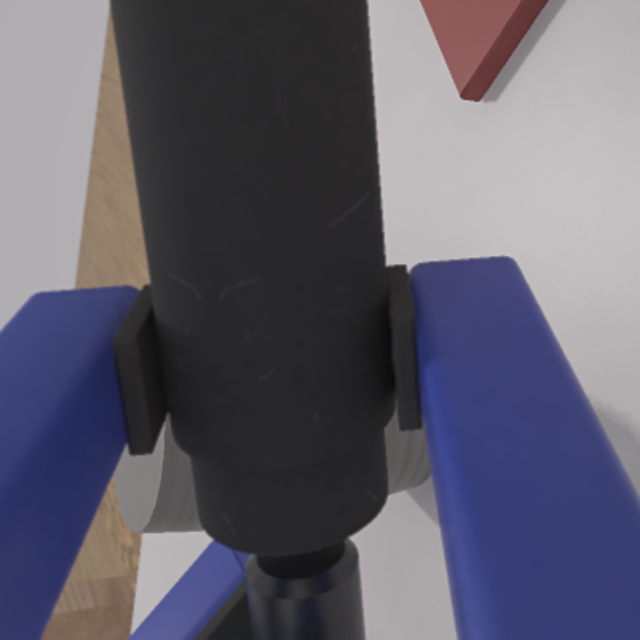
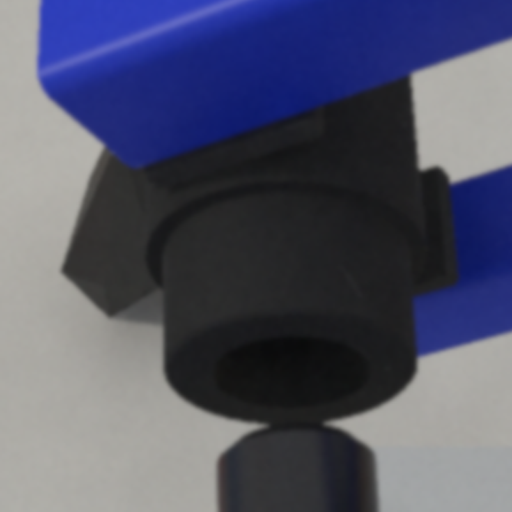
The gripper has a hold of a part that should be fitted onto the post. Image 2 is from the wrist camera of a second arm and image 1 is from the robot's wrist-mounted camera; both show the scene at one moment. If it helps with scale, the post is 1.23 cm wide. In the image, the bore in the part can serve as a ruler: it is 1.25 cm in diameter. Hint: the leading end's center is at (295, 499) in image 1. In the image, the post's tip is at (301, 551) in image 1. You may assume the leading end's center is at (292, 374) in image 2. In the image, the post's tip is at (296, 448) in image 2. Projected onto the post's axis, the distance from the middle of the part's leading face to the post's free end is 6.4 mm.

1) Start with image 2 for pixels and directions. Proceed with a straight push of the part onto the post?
Yes. It's lined up and straight, so guide it straight on.
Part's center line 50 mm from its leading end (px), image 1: (244, 22)
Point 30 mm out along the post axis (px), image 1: (273, 292)
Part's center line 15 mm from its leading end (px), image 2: (286, 214)
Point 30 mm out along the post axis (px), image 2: (283, 130)
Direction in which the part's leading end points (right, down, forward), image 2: [0.10, 0.92, -0.39]
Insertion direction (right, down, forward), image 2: [0.10, 0.92, -0.39]
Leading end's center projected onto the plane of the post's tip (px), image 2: (295, 448)
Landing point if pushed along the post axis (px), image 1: (300, 551)
